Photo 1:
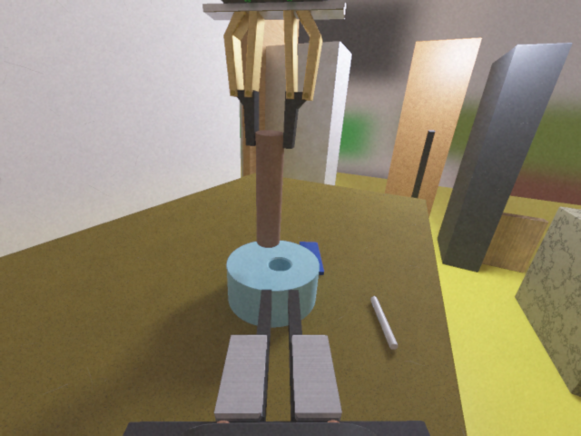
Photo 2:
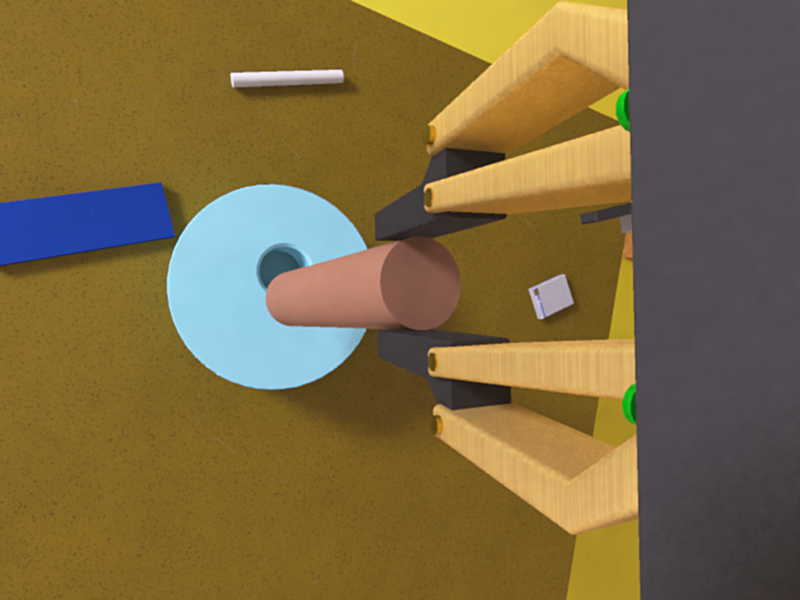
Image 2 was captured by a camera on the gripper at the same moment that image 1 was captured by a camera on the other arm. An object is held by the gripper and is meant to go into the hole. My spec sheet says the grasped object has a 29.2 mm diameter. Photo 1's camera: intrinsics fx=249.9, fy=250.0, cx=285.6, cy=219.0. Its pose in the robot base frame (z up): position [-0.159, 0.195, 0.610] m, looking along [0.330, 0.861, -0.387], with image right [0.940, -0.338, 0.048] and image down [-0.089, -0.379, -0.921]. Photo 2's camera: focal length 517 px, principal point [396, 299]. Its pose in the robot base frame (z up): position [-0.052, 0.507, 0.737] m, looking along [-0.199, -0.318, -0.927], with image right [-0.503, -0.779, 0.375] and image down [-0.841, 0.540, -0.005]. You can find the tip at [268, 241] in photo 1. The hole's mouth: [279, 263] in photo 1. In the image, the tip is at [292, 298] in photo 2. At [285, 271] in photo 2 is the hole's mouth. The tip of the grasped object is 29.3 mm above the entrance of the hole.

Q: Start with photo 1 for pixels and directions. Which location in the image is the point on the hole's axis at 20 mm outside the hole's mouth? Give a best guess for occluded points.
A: [280, 250]

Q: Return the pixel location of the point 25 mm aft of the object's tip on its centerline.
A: [268, 224]

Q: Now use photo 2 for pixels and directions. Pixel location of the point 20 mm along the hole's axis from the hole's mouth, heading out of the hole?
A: [292, 269]

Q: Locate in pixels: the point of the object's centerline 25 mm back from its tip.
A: [308, 297]

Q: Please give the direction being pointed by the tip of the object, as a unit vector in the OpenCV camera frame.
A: [-0.48, 0.04, 0.88]

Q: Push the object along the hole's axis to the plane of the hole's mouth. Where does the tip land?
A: [283, 299]

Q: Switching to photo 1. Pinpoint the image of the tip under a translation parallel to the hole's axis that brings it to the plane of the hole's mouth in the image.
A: [267, 261]

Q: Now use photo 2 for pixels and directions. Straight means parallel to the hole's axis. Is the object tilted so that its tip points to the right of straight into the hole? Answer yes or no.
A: no

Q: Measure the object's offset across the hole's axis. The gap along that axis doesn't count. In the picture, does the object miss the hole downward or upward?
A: It misses downward in the picture.

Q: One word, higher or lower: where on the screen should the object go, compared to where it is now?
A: higher

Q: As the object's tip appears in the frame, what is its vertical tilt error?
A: Tip tilted down

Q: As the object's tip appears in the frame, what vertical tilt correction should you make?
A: Tip tilted up

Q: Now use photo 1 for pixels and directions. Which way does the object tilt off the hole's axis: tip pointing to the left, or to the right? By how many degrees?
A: 0°

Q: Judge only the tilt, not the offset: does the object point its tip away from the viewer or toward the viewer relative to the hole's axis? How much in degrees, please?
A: 7° away

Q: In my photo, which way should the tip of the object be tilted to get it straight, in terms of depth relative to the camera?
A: Toward the camera

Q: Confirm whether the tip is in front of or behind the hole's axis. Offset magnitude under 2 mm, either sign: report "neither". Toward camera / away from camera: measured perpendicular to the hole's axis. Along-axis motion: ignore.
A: Behind

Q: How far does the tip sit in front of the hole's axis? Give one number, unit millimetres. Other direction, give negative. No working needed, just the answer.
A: -5.4
